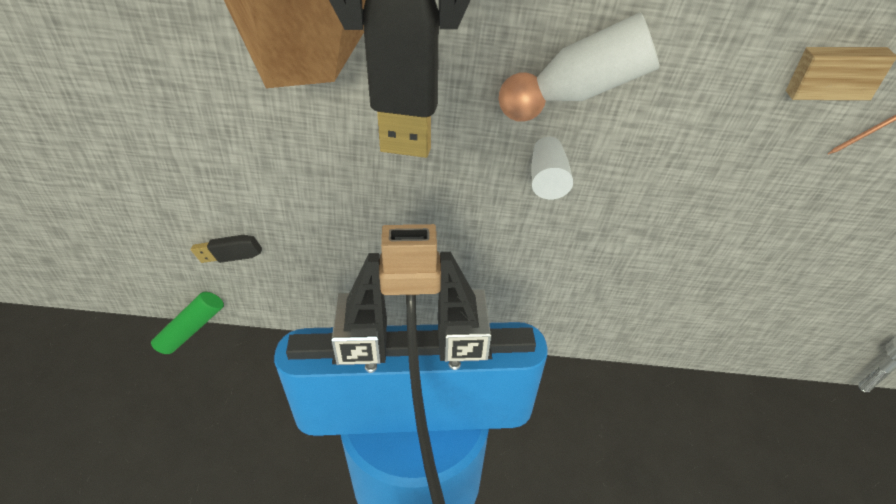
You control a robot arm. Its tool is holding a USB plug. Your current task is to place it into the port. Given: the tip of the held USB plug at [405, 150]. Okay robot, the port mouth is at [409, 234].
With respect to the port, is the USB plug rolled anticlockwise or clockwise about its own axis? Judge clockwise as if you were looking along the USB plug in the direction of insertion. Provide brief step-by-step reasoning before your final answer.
Across its tip, its midline runs from [382, 147] to [429, 153]
Matched to the port, that would run from [381, 150] to [429, 150]
So it's rolled about 14° clockwise
Answer: clockwise

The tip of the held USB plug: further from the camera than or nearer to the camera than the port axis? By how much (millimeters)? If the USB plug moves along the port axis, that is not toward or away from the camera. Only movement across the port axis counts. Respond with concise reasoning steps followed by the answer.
Tip at [405, 150], port at [409, 234]
Gap along the axis ≈ 48.1 mm
Pushed straight in, it lands at [410, 280]
Its miss has a component of 45.2 px nearer to the camera
Scale that way ≈ 2.19 px/mm
Offset = 45.2 / 2.19 = 20.6 mm
Answer: nearer, 20.6 mm

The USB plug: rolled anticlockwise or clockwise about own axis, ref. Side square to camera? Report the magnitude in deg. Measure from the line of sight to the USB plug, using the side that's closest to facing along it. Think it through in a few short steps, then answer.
Across its tip, its midline runs from [382, 147] to [429, 153]
Square to the camera, that would run from [381, 150] to [429, 149]
So it's rolled about 15° clockwise
Answer: clockwise, 15 deg
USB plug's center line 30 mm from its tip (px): [401, 30]
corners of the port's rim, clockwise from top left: [390, 230], [427, 229], [427, 239], [390, 240]
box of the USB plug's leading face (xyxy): [379, 142, 431, 158]
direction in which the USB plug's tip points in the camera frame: [-0.03, 0.71, 0.71]
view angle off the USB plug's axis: 56 deg
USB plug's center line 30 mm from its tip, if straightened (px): [401, 30]
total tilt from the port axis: 0 deg
